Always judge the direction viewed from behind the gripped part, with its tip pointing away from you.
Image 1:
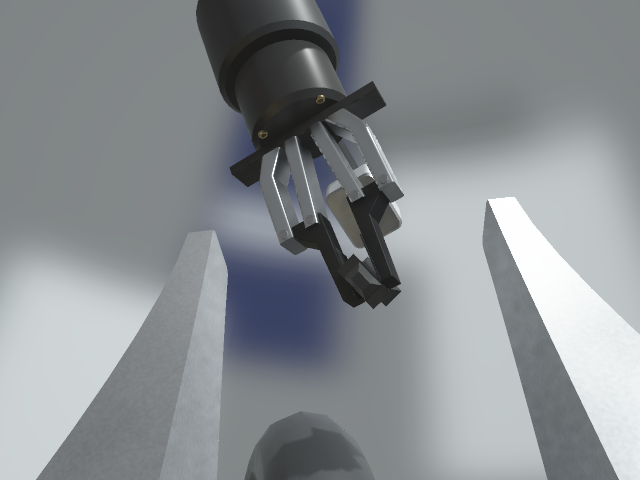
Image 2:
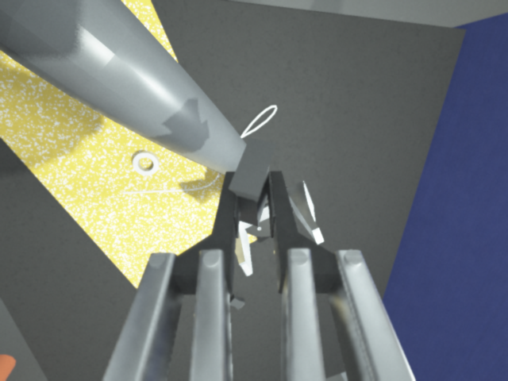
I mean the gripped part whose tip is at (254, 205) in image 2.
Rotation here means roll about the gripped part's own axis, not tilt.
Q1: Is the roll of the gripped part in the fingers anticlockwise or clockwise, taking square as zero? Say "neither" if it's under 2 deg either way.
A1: clockwise

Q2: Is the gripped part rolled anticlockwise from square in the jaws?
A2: no
